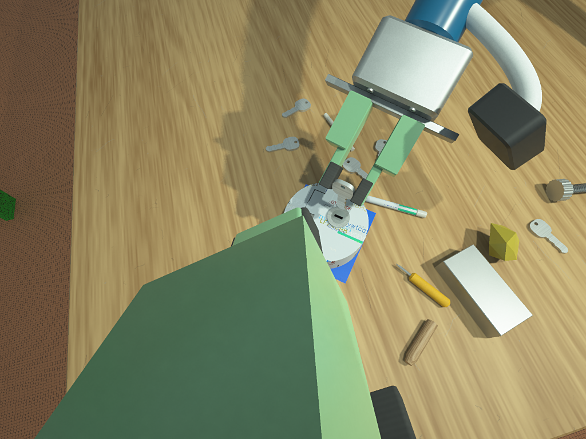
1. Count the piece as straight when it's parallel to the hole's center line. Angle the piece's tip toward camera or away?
away

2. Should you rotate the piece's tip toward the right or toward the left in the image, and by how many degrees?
Toward the left, 3°

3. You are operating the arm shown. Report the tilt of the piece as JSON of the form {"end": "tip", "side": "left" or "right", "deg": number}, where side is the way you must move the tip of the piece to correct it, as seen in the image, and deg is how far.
{"end": "tip", "side": "left", "deg": 3}
